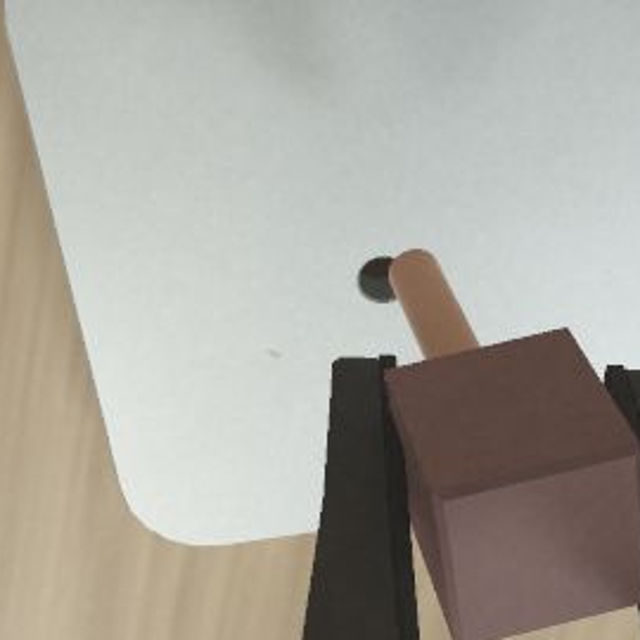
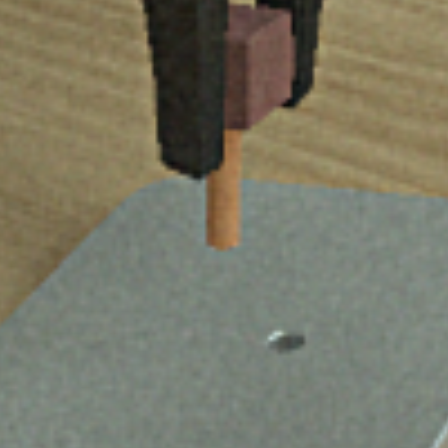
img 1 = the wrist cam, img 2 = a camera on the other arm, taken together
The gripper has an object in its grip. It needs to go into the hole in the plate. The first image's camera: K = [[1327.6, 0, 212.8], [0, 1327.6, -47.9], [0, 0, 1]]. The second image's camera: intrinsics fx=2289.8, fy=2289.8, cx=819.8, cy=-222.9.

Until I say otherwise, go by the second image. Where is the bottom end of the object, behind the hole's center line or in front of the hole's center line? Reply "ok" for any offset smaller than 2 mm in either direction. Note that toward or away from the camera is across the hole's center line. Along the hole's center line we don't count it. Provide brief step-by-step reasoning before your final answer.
The second image: tip at (223, 244), hole at (285, 341)
The first image: tip at (411, 267), hole at (383, 279)
Let g be the gap along the axis, d the offset away from the second image's camera, and s the offset to the right in the second image
s ≈ -6.3 mm
In the second image it looks 13.2 mm out along the axis: 0.85 g + 0.52 d + 0.01 s = 13.2
In the first image it looks 2.4 mm across the axis (right is positive): 0.9 d + 0.44 s = 2.4
Solving: g = 12.1 mm, d = 5.7 mm
So: Behind

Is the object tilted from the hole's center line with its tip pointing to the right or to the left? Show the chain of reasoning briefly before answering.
Tip at (223, 244)
10 mm back along its center line: (223, 171)
If it were straight, that would be at (215, 175)
The difference has a component of 8.9 px to the right
At about 8.24 px/mm, that's 8.9 / 8.24 = 1.1 mm
Its tail end leans asin(1.1 / 10) = 6° that way, so its tip points to the left
So: Left

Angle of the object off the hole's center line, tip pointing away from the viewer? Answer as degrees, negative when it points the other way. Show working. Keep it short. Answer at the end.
Tip at (223, 244)
10 mm back along its center line: (223, 171)
If it were straight, that would be at (215, 175)
The difference has a component of 3.1 px away from the viewer
At about 3.7 px/mm, that's 3.1 / 3.7 = 0.8 mm
Its tail end leans asin(0.8 / 10) = 5° that way, so its tip points toward the viewer
So: -5
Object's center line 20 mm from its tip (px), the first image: (492, 436)
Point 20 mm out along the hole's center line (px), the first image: (413, 421)
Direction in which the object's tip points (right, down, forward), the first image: [-0.13, -0.34, 0.93]
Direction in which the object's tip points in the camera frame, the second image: [-0.06, 0.97, 0.22]
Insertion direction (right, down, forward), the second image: [0.02, 0.95, 0.32]
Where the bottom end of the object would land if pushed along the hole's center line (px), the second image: (232, 326)
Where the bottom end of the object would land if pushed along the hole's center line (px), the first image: (393, 196)

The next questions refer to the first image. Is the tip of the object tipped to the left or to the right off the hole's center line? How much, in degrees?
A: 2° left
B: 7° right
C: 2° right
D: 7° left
D

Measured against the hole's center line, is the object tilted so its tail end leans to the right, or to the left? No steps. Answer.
Right
